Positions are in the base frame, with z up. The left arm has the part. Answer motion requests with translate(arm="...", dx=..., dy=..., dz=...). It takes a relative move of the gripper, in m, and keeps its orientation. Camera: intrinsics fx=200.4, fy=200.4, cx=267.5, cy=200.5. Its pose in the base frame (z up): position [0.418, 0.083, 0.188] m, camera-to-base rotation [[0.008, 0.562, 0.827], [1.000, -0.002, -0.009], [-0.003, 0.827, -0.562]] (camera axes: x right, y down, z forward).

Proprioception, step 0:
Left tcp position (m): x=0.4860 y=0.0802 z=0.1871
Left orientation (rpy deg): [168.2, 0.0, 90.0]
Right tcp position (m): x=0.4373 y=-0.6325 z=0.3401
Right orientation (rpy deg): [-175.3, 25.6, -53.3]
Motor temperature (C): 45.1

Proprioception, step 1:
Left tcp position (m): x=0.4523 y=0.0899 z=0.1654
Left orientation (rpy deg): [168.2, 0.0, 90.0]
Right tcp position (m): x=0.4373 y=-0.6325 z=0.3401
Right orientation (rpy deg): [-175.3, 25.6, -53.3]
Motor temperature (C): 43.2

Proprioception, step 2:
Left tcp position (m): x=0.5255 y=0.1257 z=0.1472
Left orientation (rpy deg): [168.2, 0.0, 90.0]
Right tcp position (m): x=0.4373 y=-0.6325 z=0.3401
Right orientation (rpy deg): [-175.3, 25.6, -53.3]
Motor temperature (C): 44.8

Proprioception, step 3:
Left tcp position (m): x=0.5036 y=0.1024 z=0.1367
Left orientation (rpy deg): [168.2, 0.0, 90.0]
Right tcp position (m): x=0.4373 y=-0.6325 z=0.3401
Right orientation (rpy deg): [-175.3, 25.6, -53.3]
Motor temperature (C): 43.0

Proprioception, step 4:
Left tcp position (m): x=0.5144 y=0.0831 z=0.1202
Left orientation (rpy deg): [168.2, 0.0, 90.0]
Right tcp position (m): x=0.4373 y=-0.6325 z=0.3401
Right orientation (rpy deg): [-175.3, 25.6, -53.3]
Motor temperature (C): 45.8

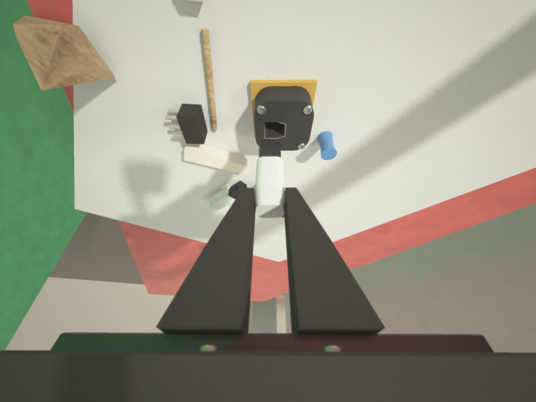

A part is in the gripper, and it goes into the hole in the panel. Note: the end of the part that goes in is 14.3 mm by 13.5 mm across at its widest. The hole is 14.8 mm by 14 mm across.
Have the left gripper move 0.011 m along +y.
translate(arm="left", dx=0.0000, dy=0.0110, dz=0.0000)
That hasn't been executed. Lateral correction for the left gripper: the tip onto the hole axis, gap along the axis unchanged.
translate(arm="left", dx=-0.0023, dy=0.0036, dz=0.0000)
